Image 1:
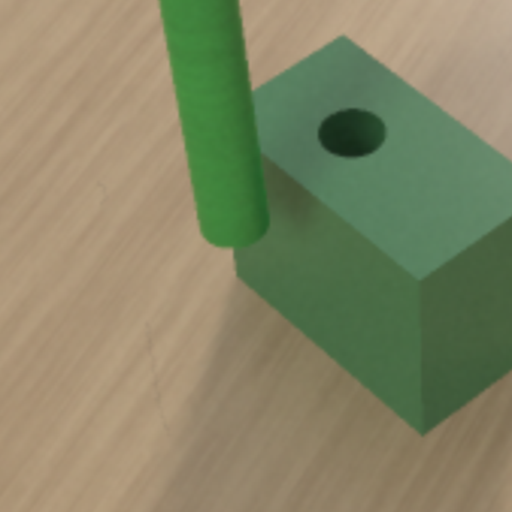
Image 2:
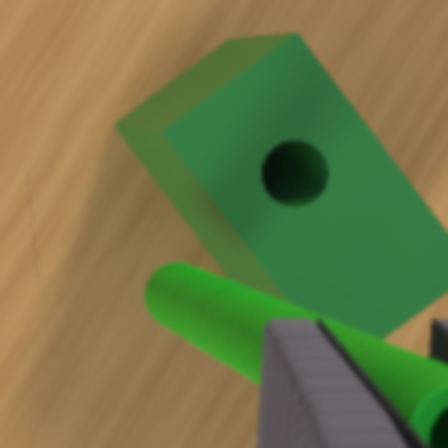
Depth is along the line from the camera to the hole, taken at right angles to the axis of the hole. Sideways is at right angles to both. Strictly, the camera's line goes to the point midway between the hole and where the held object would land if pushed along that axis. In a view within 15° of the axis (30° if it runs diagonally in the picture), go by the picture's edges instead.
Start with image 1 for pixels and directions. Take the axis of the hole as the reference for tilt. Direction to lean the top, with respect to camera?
Toward the camera.
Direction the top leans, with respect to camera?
Away from the camera.
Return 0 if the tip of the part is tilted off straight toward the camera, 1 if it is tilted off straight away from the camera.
0
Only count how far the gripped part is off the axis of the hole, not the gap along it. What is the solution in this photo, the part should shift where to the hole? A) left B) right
B
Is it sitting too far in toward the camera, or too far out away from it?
Too far in toward the camera
